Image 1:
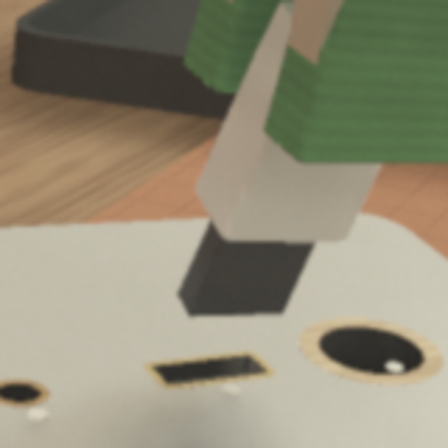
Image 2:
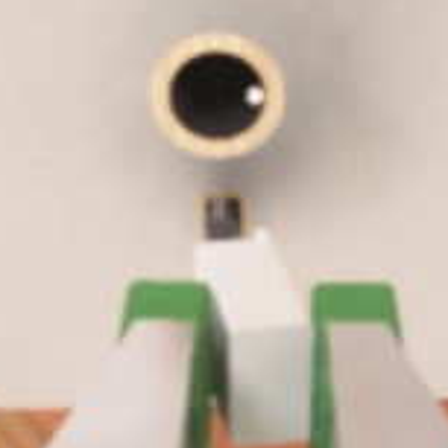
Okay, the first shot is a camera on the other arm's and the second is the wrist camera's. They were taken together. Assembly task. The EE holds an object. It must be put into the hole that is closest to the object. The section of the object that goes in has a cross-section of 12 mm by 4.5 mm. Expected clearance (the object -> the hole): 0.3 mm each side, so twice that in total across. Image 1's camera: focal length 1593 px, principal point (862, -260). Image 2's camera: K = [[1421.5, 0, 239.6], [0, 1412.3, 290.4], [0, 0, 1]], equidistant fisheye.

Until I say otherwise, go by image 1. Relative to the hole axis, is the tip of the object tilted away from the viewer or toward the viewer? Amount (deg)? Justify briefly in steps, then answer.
If it were straight, the object would be seen about 67° from end-on
It's seen about 59° from end-on
Its tail end leans 67 - 59 = 8° toward the viewer, so its tip points away from the viewer
Answer: Away, 8°
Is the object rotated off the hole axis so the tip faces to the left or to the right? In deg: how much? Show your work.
Tip at (230, 305)
10 mm back along its center line: (263, 232)
If it were straight, that would be at (252, 224)
The difference has a component of 12.6 px to the right
At about 8.87 px/mm, that's 12.6 / 8.87 = 1.4 mm
Its tail end leans asin(1.4 / 10) = 8° that way, so its tip points to the left
Answer: Left, 8°
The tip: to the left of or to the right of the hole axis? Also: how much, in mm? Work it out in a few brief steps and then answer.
Tip at (230, 305), hole at (210, 369)
Gap along the axis ≈ 7.6 mm
Pushed straight in, it lands at (212, 367)
Its miss has a component of 1.5 px to the right
Scale that way ≈ 8.9 px/mm
Offset = 1.5 / 8.9 = 0.2 mm
Answer: Right, 0.2 mm
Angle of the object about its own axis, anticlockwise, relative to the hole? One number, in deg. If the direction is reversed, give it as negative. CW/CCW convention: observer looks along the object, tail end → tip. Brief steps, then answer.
Across its tip, its midline runs from (181, 306) to (276, 304)
Matched to the hole, that would run from (182, 307) to (276, 303)
So it's rolled about 2° clockwise
Answer: -2
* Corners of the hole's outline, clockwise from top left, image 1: (149, 366), (250, 354), (269, 373), (168, 386)
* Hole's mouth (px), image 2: (224, 237)
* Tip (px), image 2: (219, 257)
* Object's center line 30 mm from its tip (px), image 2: (260, 358)
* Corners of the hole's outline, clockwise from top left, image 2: (204, 198), (240, 197), (243, 274), (209, 275)
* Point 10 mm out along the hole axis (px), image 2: (222, 269)
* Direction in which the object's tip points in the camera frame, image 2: [-0.18, -0.43, 0.89]
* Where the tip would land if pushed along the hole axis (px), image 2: (220, 233)
